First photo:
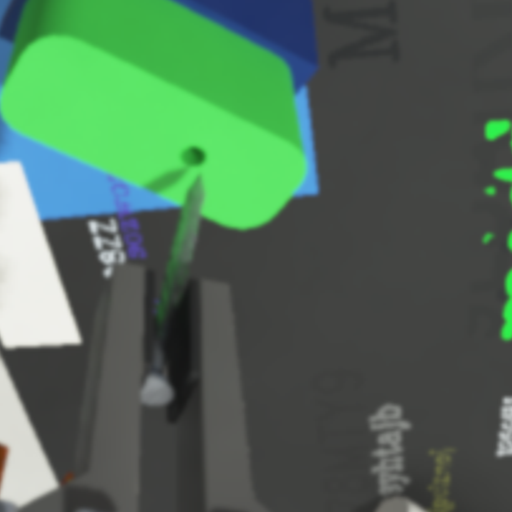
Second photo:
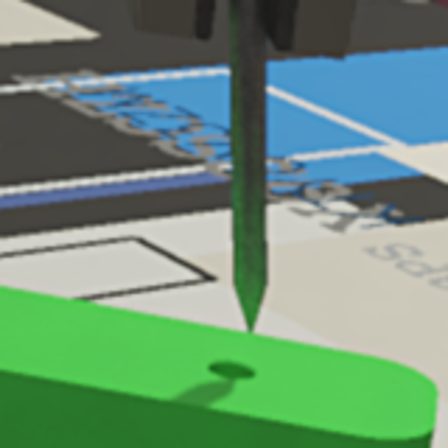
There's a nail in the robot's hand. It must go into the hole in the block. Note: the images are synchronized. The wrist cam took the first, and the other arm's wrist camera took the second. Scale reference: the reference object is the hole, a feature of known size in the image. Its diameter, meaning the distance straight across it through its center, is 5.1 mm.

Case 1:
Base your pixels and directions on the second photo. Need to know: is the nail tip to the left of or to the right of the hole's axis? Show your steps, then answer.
Tip at x=250, y=332, hole at x=231, y=369
Gap along the axis ≈ 4.4 mm
Pushed straight in, it lands at x=245, y=371
Its miss has a component of 14.5 px to the right
Scale that way ≈ 9.41 px/mm
Offset = 14.5 / 9.41 = 1.5 mm
So: right
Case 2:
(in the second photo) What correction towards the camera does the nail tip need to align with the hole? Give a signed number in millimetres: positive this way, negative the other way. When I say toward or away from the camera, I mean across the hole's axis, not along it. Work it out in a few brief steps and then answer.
The second photo: tip at x=250, y=332, hole at x=231, y=369
The first photo: tip at x=200, y=174, hole at x=193, y=157
Let g be the gap along the axis, d the offset away from the second photo's camera, and s the offset to the right in the second photo
s ≈ 1.5 mm
In the second photo it looks 4.2 mm out along the axis: 0.94 g + 0.35 d = 4.2
In the first photo it looks 3.3 mm out along the axis: 0.62 g - 0.69 d + 0.38 s = 3.3
Solving: g = 4.5 mm, d = 0.0 mm
So: 0.0
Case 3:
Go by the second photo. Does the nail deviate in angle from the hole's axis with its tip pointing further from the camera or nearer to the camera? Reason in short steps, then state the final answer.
If it were straight, the nail would be seen about 70° from end-on
It's seen about 62° from end-on
Its rear end leans 70 - 62 = 8° nearer to the camera, so its tip points further from the camera
So: further
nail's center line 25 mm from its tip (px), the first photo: x=177, y=269
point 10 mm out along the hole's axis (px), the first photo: x=193, y=189
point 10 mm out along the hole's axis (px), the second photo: x=242, y=279
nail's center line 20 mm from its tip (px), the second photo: x=248, y=153
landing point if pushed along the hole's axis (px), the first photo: x=200, y=159
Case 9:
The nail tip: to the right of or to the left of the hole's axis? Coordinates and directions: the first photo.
right
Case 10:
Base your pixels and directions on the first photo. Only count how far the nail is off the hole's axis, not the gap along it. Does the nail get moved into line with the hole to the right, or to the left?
left
